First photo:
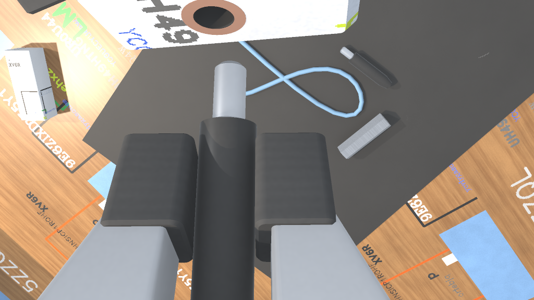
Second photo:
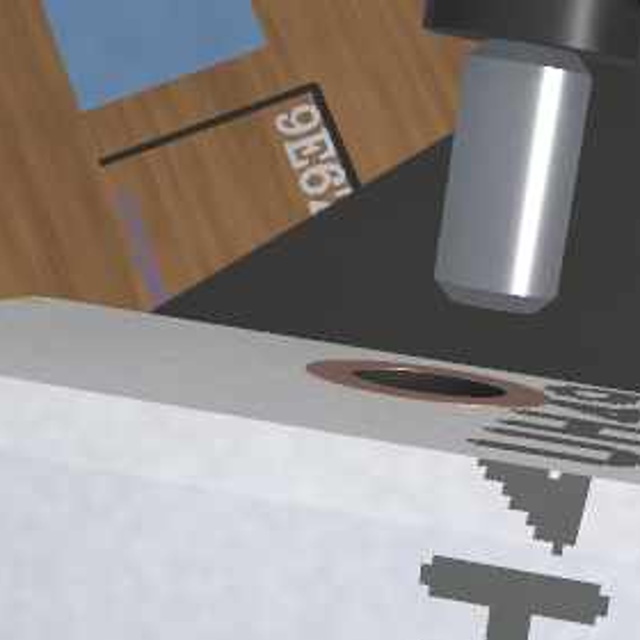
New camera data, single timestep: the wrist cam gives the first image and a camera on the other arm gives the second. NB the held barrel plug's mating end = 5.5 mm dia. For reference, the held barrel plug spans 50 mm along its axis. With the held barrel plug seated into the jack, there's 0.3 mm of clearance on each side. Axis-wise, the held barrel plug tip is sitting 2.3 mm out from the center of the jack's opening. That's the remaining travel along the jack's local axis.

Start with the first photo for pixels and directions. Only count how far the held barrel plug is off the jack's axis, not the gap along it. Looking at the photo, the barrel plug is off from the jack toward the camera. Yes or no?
No
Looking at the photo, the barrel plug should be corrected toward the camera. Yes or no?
Yes
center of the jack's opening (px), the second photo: (429, 383)
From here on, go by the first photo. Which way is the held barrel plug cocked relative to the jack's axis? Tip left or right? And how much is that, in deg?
1.2° right
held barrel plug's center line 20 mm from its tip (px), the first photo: (226, 178)
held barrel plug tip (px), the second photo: (492, 305)
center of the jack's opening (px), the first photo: (213, 18)
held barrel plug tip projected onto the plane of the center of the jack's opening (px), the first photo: (230, 53)
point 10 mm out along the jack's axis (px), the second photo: (462, 114)
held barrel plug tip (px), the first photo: (230, 65)
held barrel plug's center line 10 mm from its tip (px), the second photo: (528, 70)
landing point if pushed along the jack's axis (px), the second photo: (485, 357)
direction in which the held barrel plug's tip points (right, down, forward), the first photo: [0.01, -0.97, 0.24]
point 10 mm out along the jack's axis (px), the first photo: (212, 80)
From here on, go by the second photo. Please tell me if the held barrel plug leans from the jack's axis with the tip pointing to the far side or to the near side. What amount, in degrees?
0.4° to the far side
